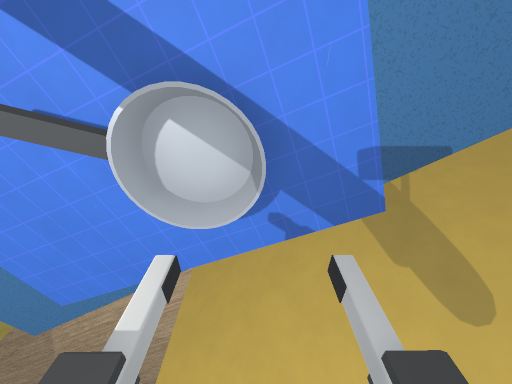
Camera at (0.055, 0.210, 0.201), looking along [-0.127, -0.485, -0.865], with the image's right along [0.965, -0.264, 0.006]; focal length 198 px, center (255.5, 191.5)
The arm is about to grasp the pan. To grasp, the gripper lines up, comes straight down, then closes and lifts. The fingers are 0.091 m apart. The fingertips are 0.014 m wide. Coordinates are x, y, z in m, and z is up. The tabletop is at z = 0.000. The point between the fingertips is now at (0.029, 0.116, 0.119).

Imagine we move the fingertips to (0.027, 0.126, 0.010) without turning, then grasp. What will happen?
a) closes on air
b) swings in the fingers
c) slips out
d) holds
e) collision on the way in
b
